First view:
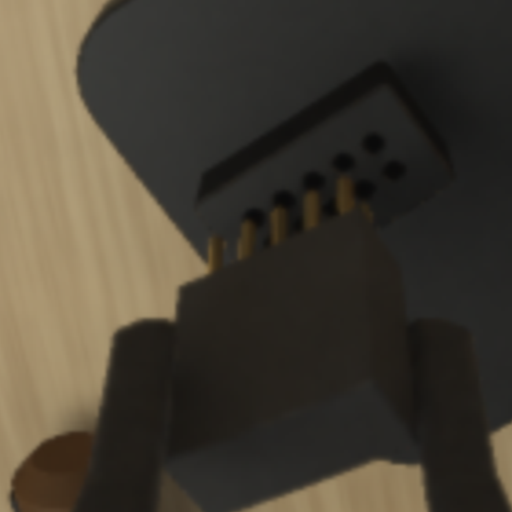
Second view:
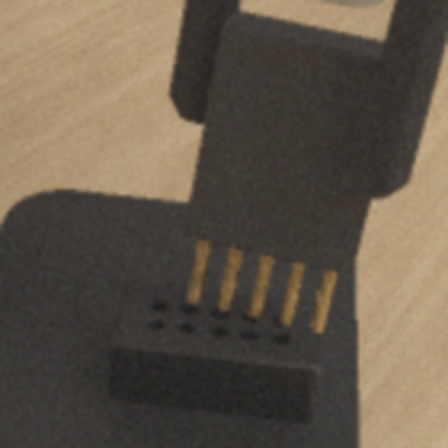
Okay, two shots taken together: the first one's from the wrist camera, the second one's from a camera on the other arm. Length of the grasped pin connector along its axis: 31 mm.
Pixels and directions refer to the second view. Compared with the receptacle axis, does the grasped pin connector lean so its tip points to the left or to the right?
left
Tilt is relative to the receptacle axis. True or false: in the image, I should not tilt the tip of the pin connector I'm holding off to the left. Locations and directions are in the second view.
True
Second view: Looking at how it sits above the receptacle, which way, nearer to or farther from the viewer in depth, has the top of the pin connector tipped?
Away from the viewer
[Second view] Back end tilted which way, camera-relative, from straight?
Away from the camera.
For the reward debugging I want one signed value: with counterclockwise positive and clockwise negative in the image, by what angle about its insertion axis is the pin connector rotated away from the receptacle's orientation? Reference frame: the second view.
-5.6°
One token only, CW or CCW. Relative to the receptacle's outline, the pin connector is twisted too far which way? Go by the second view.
CW
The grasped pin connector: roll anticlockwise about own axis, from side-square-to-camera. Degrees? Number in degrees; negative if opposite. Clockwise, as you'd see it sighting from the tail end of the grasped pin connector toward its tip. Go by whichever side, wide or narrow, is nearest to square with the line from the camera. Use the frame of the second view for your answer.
-1.6
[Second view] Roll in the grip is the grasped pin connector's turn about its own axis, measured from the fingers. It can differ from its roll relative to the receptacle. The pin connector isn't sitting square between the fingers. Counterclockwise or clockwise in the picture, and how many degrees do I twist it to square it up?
Clockwise, 29.5°
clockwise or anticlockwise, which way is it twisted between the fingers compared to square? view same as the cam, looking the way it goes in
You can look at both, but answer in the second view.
anticlockwise
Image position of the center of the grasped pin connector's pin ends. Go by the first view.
(289, 226)
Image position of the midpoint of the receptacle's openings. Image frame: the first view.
(323, 195)
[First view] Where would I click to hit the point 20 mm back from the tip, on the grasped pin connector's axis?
(288, 361)
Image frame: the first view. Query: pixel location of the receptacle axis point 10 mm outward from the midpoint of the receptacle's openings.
(323, 238)
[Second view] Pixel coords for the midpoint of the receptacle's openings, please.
(219, 321)
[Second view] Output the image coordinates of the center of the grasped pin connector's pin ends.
(256, 308)
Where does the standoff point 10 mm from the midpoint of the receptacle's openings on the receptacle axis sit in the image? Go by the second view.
(227, 247)
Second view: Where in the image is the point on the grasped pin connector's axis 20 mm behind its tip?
(293, 140)
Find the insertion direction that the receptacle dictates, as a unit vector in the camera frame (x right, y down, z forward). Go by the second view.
[-0.06, 0.82, 0.57]
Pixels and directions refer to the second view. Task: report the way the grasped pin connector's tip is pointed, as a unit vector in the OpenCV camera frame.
[-0.16, 0.89, 0.43]
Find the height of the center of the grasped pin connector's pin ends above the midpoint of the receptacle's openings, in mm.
2.5 mm
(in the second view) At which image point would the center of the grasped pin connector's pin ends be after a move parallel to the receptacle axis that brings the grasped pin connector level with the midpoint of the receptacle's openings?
(253, 326)
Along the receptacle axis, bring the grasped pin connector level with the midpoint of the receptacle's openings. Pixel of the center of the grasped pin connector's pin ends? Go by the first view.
(290, 215)
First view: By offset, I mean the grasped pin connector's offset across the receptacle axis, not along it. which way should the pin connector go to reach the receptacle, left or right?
right
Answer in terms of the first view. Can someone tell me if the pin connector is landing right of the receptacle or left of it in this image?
It's landing left of it.
